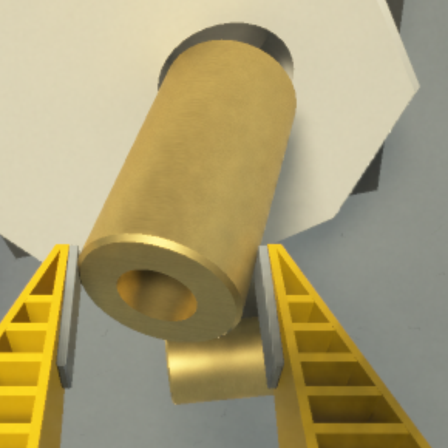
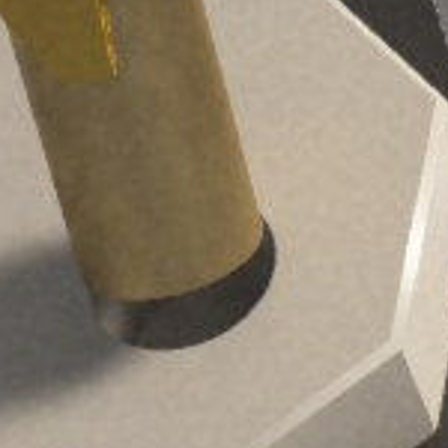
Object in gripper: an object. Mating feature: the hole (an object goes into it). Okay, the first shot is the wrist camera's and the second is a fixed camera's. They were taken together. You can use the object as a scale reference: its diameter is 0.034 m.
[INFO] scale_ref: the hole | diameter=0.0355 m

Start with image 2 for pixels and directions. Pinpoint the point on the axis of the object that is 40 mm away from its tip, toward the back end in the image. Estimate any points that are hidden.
(116,53)

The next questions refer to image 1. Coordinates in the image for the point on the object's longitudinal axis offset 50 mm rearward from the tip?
(174,247)

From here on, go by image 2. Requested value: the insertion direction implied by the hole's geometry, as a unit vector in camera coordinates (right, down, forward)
[0.31, 0.61, 0.73]

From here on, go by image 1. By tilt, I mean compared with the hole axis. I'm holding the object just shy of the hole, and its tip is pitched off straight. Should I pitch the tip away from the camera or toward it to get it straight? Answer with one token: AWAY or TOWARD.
TOWARD

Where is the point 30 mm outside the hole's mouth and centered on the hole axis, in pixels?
(245,166)

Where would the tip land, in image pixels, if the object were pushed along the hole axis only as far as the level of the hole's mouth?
(225,83)

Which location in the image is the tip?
(228,100)

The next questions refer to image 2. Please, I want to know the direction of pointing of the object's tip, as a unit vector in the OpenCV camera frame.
[0.25, 0.86, 0.44]

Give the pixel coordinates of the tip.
(171,248)

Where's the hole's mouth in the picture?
(181,269)

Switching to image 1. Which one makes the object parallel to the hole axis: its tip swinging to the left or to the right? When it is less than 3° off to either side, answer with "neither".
Left

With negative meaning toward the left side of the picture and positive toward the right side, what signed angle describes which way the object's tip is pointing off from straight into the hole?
+21°

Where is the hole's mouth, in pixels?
(225,83)

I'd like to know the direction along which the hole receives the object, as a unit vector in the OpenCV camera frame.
[-0.09, -0.81, 0.58]

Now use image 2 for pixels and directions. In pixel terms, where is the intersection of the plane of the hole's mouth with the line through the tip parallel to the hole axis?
(181,269)

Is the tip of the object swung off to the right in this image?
No.

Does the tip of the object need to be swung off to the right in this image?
Yes.
